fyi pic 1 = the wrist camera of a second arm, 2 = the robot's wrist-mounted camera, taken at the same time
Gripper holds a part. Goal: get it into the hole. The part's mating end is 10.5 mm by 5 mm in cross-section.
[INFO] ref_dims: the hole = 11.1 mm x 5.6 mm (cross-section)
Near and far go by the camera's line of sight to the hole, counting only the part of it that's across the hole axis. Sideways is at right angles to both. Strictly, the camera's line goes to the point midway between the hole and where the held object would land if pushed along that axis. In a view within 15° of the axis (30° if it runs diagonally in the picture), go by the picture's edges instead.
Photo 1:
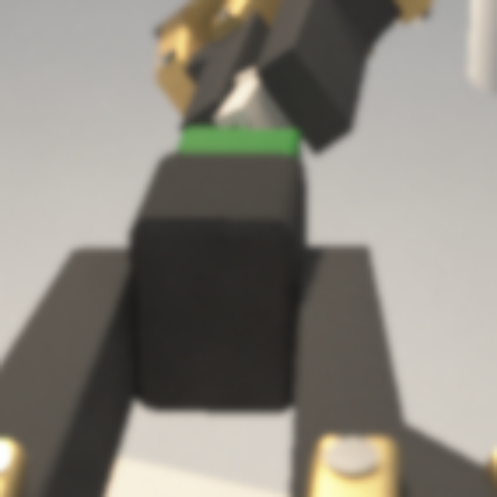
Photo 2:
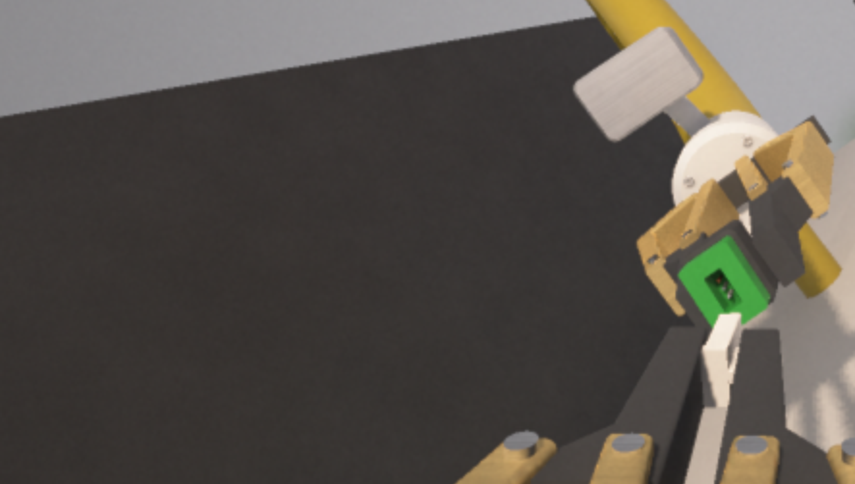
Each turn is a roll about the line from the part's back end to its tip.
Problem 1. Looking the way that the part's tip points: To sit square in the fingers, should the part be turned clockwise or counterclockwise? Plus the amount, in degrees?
clockwise, 6°

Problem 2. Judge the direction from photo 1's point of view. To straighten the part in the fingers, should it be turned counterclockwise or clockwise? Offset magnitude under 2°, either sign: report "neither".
counterclockwise

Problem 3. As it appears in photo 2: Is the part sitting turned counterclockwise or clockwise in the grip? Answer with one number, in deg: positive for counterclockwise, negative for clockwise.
6

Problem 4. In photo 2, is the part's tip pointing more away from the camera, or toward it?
away
